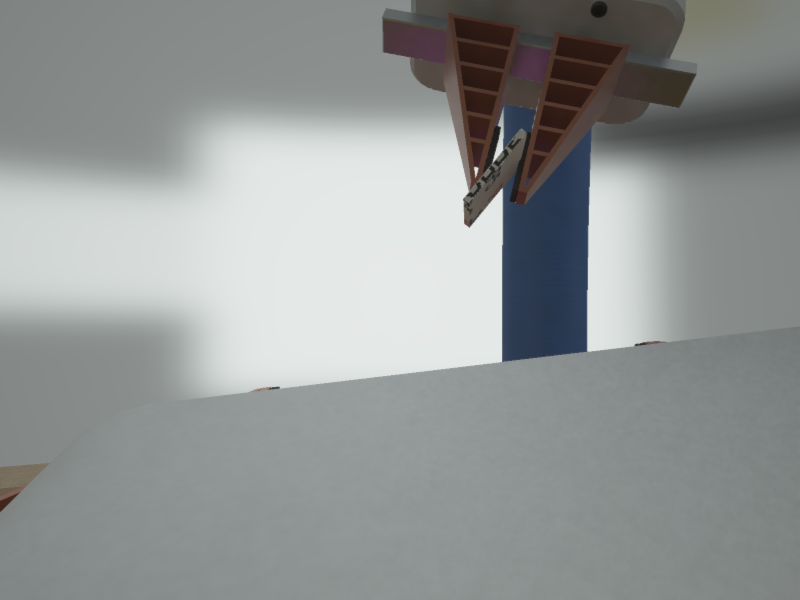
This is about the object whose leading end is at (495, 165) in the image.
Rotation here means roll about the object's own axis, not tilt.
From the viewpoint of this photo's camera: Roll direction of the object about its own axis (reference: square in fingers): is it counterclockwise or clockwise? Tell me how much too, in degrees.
Clockwise, 25.8 degrees

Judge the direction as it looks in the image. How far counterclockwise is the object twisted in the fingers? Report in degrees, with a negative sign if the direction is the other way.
-25.8
